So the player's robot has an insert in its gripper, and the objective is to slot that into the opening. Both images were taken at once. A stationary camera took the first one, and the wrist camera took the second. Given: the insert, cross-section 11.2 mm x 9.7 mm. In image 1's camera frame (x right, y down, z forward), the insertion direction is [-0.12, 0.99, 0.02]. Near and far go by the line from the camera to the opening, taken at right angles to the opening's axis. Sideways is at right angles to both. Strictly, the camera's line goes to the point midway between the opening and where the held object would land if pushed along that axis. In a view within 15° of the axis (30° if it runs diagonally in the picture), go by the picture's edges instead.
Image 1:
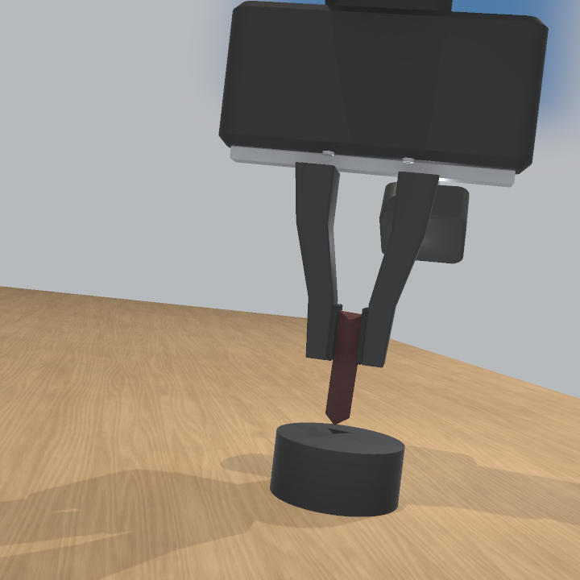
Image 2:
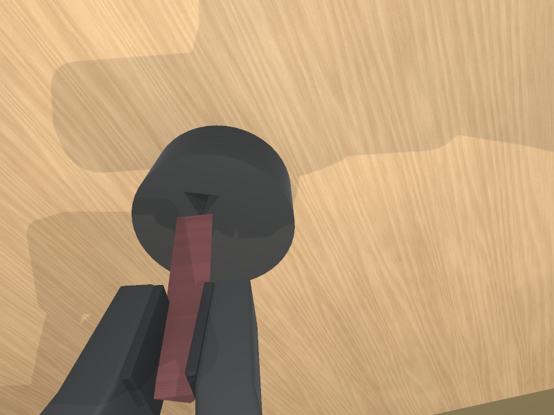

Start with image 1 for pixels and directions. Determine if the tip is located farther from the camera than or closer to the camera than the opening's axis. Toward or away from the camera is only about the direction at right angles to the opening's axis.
closer
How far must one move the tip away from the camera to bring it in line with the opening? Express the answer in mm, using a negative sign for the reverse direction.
+3.2
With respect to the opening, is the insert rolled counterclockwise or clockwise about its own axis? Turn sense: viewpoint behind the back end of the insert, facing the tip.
counterclockwise
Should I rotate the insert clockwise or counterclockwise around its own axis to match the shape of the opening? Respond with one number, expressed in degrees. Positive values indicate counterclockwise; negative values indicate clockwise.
-11
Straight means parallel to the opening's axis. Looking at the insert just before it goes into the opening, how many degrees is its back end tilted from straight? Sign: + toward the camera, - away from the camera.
+17°
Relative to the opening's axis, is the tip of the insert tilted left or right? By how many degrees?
1° left
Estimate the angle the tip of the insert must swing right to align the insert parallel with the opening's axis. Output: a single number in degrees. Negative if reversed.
+1
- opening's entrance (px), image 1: (337, 431)
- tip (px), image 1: (336, 418)
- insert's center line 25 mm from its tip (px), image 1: (343, 368)
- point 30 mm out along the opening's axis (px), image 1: (345, 366)
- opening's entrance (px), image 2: (201, 202)
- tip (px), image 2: (197, 221)
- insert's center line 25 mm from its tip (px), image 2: (191, 294)
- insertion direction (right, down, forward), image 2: [-0.02, -0.56, 0.83]
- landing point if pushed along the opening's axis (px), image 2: (200, 210)
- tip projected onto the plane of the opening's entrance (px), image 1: (334, 432)
